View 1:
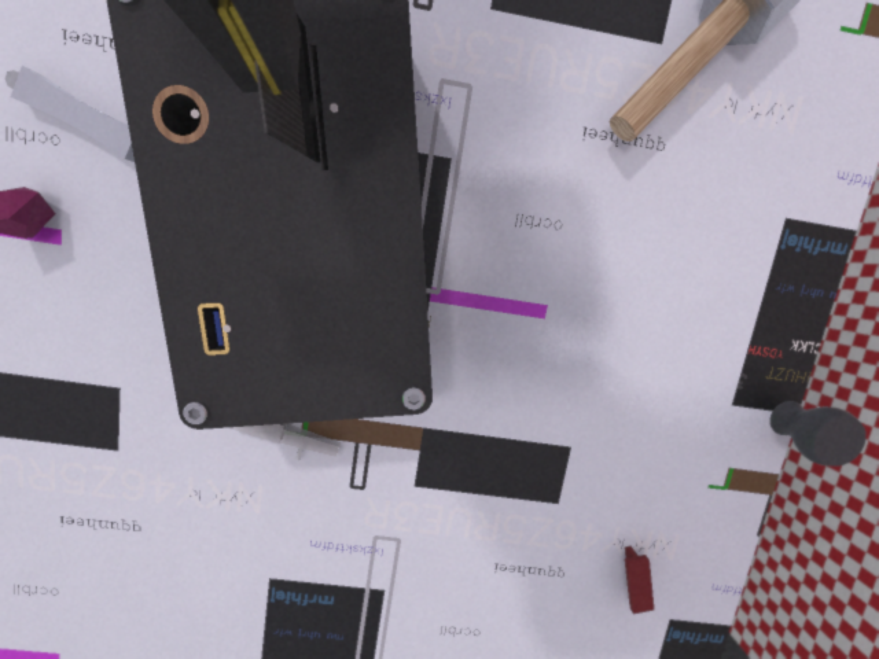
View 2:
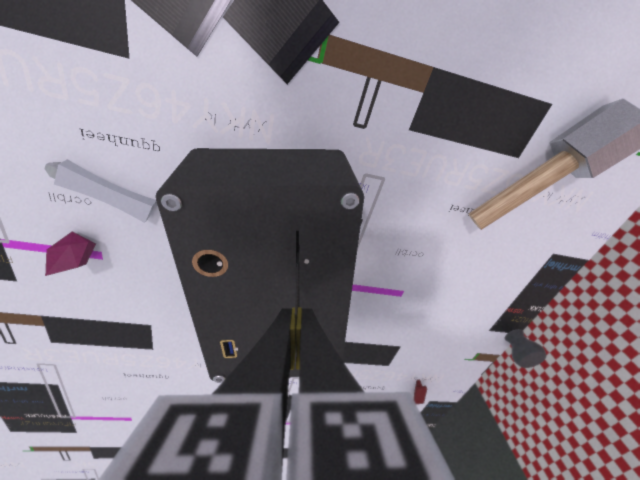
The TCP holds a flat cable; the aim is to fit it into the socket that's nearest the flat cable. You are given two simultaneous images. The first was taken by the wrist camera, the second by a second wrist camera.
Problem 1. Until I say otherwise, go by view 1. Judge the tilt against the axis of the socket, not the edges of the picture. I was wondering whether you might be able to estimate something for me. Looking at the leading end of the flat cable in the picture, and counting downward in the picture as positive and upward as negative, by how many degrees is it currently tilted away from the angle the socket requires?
-3.1°
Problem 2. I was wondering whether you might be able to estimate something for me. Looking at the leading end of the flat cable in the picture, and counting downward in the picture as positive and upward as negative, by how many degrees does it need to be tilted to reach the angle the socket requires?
+3.1°
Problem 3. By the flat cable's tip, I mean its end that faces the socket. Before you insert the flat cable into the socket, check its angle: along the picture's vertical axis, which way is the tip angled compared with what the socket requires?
Up
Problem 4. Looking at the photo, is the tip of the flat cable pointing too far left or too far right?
It's pointing too far right.
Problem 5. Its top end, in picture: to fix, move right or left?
right
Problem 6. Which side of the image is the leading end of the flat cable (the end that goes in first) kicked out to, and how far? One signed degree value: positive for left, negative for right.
-3.1°
